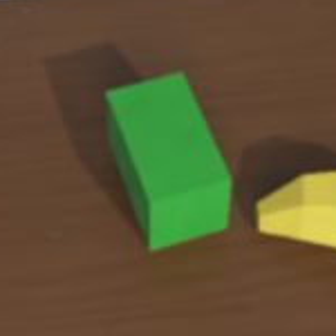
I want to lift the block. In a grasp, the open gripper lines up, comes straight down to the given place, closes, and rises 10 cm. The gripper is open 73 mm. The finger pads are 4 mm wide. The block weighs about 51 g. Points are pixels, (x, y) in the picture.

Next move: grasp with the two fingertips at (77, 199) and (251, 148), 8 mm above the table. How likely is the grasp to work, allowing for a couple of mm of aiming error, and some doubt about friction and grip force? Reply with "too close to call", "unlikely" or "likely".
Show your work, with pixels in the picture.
Way in: clear.
The fingers overlap it by 26 mm from their tips.
Width at the pads: 30 mm
Once gripped, the pads press on it head-on.
Weight: about 51 g
Center of mass: (166, 160), 0 mm horizontally from the middle of where it's gripped
The pads can hold that.
Answer: likely
